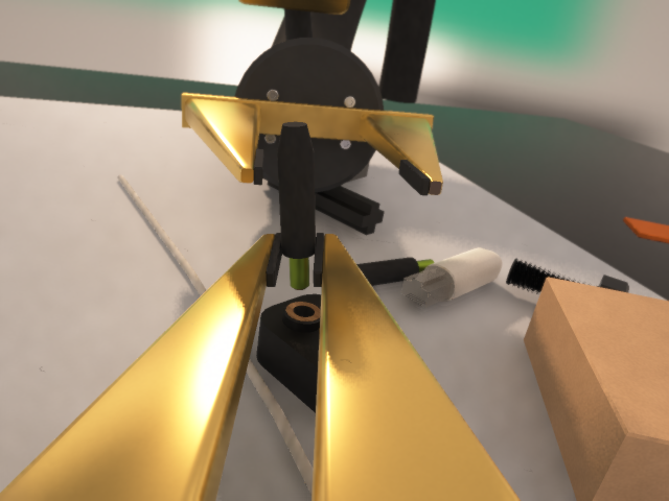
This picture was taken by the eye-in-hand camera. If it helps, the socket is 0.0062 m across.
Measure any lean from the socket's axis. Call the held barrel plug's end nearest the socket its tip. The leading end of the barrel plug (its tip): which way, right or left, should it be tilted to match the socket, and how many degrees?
Left, 8.7°

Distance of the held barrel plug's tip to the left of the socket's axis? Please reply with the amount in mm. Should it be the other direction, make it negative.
2.1

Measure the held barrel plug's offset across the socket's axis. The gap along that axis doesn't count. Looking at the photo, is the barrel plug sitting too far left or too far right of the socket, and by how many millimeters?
Too far left, 2.1 mm

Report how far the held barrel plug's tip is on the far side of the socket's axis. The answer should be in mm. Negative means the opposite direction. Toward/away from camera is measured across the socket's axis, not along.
-0.1

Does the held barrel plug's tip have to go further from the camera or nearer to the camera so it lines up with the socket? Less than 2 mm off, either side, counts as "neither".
neither

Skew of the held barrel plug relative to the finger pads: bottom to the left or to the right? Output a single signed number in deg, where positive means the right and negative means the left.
0.0

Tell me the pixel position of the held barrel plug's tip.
(299, 286)

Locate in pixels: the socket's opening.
(303, 311)

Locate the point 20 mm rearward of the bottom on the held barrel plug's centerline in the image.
(297, 220)

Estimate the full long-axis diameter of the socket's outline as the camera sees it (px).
22 px

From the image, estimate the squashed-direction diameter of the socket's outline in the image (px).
11 px

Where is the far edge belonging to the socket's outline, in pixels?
(304, 305)

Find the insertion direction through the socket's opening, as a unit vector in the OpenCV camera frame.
[-0.15, 0.90, 0.42]

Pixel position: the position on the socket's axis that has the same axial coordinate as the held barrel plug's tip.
(307, 287)

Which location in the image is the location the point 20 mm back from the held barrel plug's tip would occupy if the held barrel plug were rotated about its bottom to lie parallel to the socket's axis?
(309, 221)

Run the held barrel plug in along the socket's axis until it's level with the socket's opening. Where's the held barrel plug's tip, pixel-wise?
(296, 310)

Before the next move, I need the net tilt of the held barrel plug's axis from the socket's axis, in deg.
8.7°
